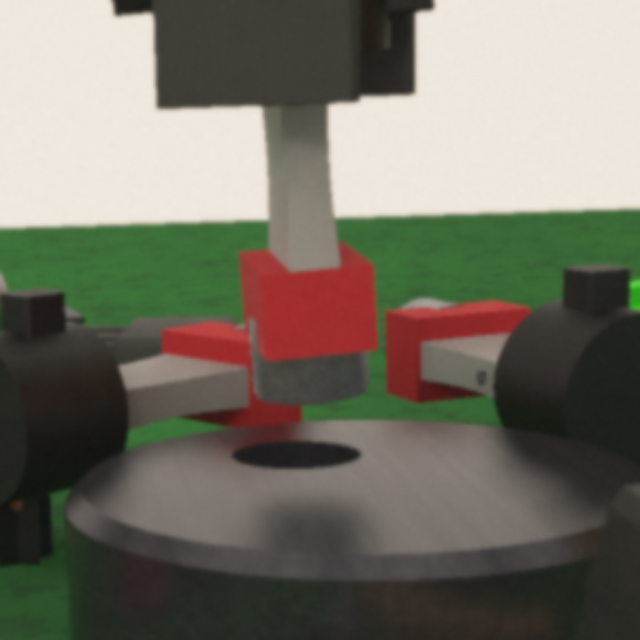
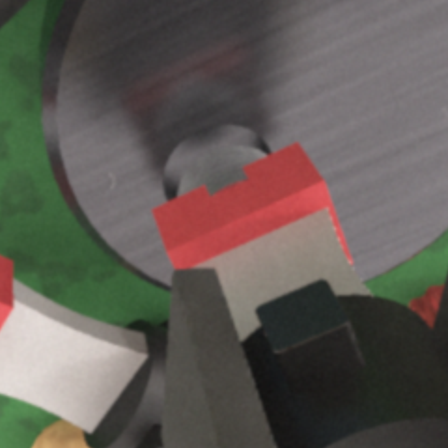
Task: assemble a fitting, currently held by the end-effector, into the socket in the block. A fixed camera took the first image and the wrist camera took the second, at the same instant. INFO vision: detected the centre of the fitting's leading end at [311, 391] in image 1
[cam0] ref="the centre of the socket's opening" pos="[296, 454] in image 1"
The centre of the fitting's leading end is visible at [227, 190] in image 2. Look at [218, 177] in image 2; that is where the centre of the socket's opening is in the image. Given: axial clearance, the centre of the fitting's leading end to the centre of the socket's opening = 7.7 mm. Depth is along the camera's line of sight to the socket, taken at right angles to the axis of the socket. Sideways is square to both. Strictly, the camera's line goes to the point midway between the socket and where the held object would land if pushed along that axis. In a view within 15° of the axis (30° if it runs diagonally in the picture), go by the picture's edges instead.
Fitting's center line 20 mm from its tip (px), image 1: [301, 225]

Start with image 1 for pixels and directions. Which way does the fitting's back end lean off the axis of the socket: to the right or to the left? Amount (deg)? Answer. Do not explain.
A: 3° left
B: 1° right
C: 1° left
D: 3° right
A
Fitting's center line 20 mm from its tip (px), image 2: [270, 276]
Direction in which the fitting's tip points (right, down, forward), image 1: [0.10, 0.96, 0.25]

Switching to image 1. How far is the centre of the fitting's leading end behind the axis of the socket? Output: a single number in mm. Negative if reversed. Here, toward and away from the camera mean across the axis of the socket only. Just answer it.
-0.1
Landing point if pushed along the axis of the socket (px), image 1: [312, 454]
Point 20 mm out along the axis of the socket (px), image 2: [248, 251]
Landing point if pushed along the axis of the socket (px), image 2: [217, 165]
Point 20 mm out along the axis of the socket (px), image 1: [293, 289]

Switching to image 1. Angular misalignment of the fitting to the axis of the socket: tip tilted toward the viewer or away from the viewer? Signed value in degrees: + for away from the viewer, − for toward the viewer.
3

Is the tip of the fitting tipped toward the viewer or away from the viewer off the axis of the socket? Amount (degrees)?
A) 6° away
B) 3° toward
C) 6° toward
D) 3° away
D
